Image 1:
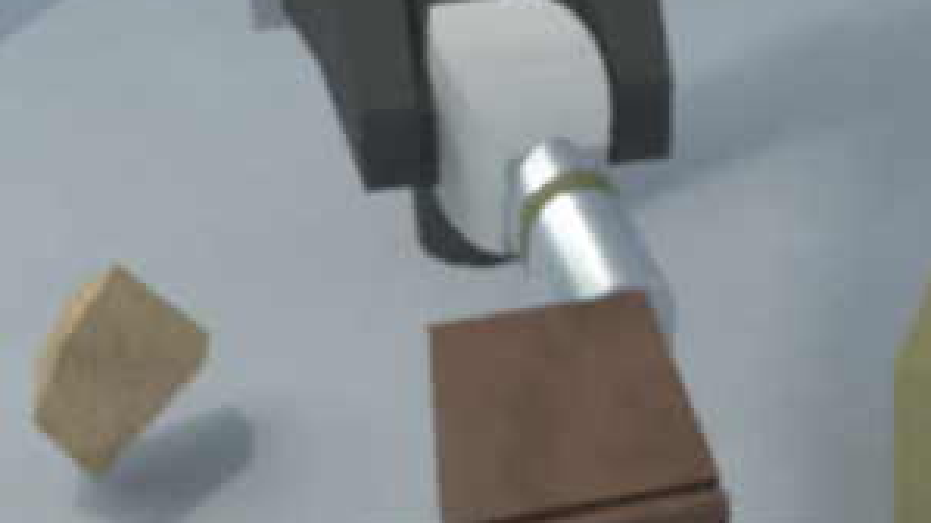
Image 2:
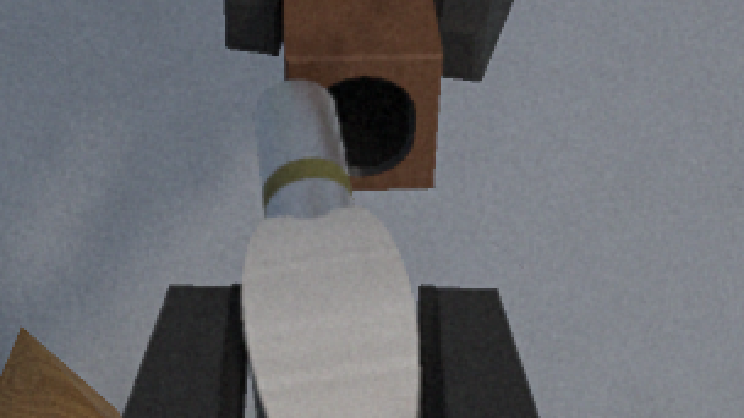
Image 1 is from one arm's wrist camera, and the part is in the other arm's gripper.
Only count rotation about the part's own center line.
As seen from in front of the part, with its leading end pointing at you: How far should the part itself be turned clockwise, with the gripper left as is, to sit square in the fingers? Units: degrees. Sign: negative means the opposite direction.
-4
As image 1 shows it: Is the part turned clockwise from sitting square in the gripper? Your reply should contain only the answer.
yes
